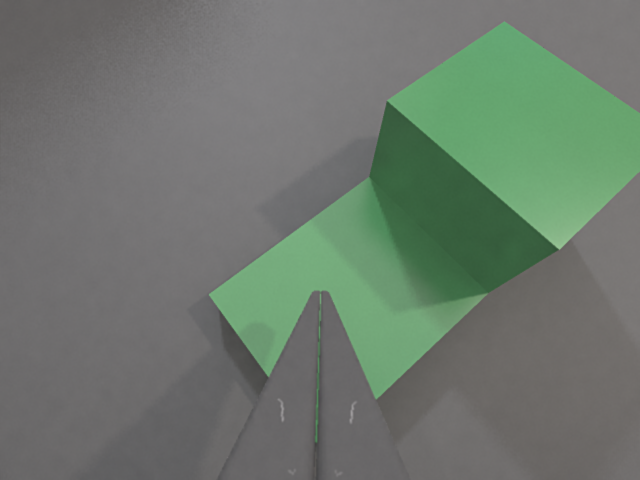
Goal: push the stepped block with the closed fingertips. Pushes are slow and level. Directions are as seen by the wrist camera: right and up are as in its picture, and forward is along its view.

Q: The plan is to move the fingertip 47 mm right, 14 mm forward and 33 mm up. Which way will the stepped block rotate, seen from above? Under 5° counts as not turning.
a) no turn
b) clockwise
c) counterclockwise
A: a

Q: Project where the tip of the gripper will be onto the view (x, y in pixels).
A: (483, 177)
